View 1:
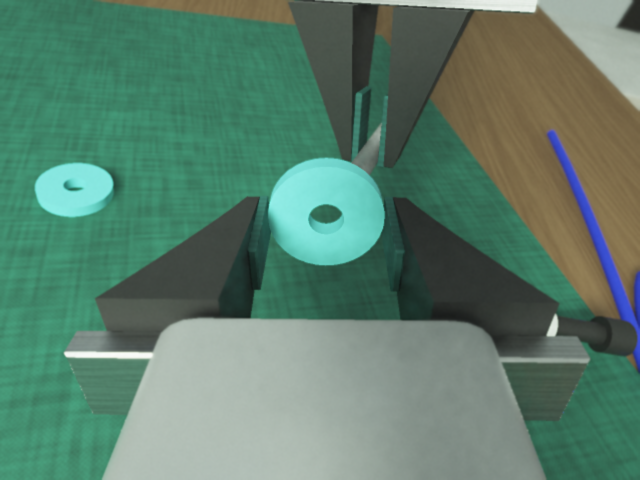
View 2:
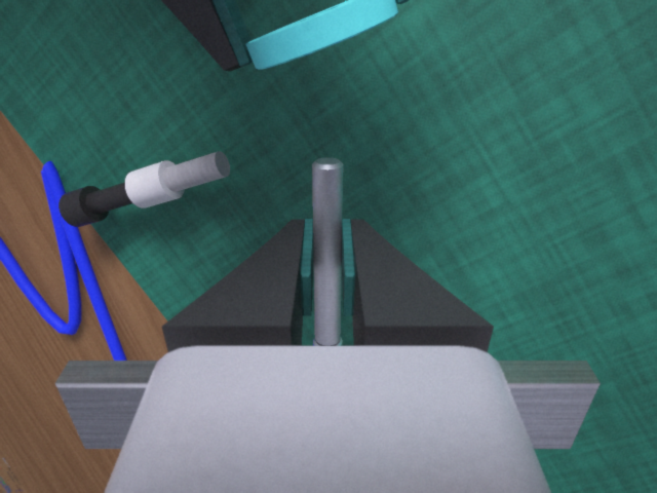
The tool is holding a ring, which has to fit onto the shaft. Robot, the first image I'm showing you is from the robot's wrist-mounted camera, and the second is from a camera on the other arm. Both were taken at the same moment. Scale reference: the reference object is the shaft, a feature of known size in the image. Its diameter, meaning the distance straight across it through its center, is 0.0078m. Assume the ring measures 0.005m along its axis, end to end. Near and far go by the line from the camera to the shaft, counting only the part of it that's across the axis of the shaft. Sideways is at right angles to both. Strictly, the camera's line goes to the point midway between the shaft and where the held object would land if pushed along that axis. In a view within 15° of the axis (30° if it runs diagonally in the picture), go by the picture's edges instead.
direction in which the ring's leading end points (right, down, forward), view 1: [0.02, -0.57, 0.82]
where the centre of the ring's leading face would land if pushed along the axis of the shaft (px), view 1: [355, 169]
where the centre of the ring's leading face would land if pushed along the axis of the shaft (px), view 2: [325, 166]

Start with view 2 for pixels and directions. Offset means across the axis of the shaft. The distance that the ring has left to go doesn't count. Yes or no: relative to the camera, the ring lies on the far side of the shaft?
No

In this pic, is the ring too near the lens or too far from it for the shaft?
Too near
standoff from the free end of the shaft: 28.1 mm
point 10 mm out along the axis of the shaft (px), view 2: [327, 121]
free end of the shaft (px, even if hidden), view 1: [353, 178]
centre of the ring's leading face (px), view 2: [325, 41]

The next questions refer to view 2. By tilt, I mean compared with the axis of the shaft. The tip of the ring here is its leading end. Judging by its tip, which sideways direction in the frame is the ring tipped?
Right

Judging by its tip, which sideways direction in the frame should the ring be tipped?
Left
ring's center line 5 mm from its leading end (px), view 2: [317, 17]
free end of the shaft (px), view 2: [327, 161]
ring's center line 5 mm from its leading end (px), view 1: [326, 218]
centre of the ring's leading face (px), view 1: [326, 209]
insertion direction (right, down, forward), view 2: [0.00, 0.88, 0.47]

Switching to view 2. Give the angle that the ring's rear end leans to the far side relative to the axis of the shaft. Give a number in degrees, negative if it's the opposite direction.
+0.7

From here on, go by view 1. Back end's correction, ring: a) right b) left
b
